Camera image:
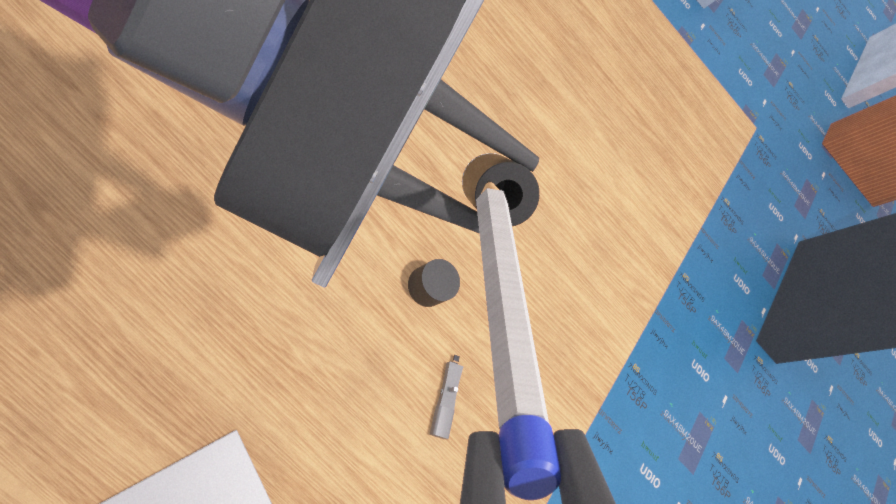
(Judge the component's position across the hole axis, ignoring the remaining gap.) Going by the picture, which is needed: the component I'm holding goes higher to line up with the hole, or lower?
lower
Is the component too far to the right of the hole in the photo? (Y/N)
N
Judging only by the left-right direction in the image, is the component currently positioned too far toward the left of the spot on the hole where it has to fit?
Yes
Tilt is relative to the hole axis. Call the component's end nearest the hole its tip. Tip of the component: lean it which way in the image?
Left
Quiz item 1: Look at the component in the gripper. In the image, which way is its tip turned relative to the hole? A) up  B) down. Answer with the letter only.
A
